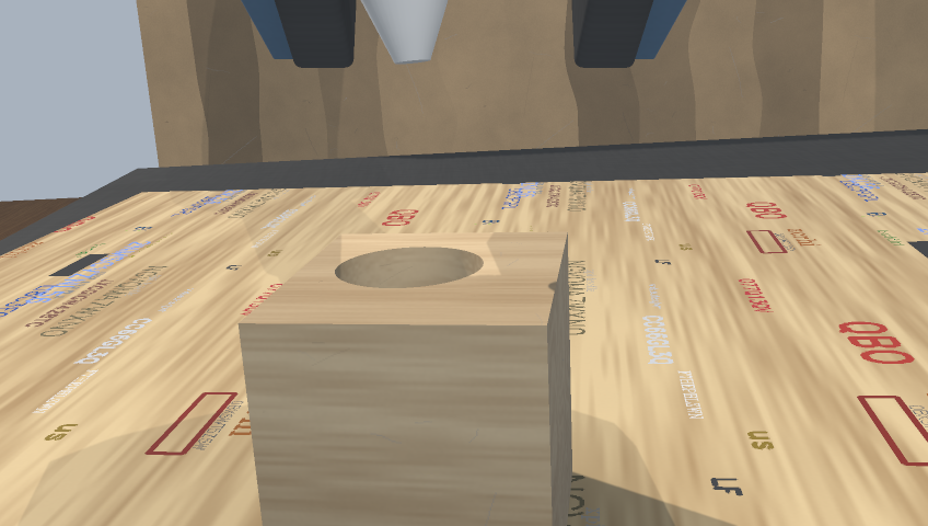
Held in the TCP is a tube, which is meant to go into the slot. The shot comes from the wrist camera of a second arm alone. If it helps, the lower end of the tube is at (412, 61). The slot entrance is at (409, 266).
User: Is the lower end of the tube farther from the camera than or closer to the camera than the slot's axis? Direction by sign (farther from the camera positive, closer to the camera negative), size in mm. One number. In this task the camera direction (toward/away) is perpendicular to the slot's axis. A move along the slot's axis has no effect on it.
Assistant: 3.5
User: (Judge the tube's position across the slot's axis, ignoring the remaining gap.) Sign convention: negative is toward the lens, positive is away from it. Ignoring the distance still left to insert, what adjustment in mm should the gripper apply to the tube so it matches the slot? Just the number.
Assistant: -3.5
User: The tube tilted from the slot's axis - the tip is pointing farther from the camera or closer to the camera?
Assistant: closer
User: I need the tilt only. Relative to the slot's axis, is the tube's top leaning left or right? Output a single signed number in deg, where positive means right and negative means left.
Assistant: -2.4
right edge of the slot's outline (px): (483, 261)
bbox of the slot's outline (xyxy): [335, 246, 483, 288]
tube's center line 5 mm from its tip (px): (409, 29)
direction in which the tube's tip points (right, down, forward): [0.10, 0.99, 0.14]
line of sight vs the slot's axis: 74.4°
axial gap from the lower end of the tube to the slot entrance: 31.9 mm
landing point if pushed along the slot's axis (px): (424, 259)
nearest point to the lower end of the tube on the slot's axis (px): (395, 64)
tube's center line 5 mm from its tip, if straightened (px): (410, 28)
